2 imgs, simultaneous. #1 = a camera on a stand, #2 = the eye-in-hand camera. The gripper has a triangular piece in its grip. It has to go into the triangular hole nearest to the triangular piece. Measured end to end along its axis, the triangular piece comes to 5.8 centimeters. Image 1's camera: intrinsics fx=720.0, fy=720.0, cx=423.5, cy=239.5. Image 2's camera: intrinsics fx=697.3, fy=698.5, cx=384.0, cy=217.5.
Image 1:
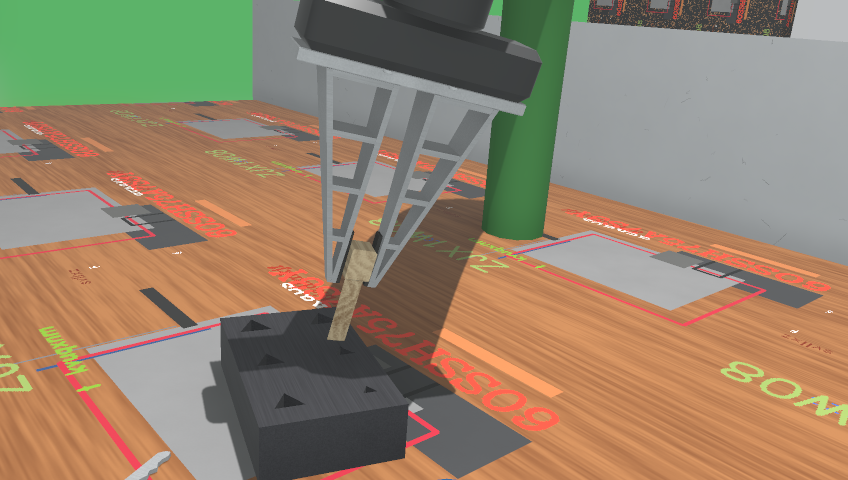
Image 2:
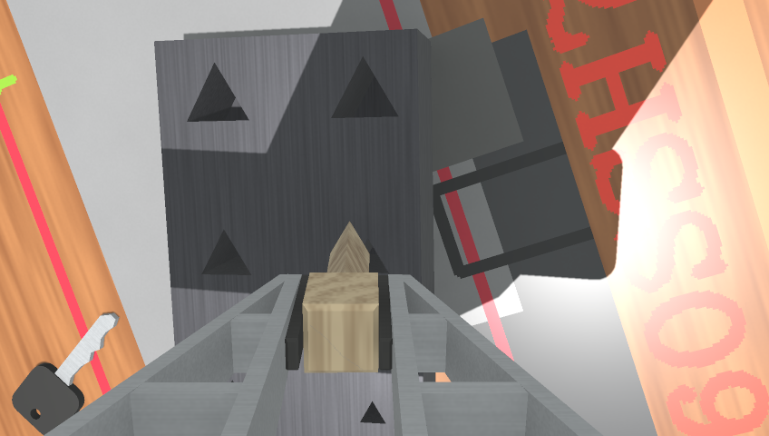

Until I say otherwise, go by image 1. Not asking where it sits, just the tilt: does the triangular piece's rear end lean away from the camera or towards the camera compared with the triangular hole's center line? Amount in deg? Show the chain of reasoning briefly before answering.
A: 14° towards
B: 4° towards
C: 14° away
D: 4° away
If it were straight, the triangular piece would be seen about 64° from end-on
It's seen about 60° from end-on
Its rear end leans 64 - 60 = 4° towards the camera, so its tip points away from the camera
Answer: B
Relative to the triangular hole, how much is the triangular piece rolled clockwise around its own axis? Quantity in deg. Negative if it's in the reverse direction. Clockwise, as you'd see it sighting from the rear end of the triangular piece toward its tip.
3
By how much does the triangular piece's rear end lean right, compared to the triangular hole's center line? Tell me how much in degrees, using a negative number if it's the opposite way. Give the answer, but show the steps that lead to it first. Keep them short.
Tip at [334, 337]
50 mm back along its center line: [358, 258]
If it were straight, that would be at [337, 252]
The difference has a component of 21.2 px right
At about 1.89 px/mm, that's 21.2 / 1.89 = 11.2 mm
Its rear end leans asin(11.2 / 50) = 13° that way, so its tip points left
Answer: 13
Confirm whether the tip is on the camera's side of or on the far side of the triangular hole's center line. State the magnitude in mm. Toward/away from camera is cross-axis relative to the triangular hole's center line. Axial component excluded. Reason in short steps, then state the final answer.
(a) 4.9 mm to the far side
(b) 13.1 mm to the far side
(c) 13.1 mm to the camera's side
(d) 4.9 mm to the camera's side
Image 1: tip at [334, 337], triangular hole at [343, 351]
Image 2: tip at [349, 242], triangular hole at [368, 261]
Let g be the gap along the axis, d the offset away from image 1's camera, and s the offset to the right in image 1
s ≈ -5.3 mm
In image 1 it looks 7.3 mm out along the axis: 0.89 g + 0.45 d = 7.3
In image 2 it looks -0.2 mm out along the axis: 0.28 g - 0.85 d - 0.45 s = -0.2
Solving: g = 5.7 mm, d = 4.9 mm
Answer: a
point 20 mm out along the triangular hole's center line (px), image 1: [344, 318]
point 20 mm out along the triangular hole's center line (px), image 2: [351, 278]
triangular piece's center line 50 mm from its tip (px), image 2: [342, 323]
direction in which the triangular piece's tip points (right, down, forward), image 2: [-0.02, -0.28, 0.96]
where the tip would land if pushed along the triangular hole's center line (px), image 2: [354, 238]
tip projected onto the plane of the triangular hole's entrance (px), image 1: [334, 347]
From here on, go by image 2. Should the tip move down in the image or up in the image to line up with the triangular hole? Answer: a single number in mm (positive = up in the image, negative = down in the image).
-6.2
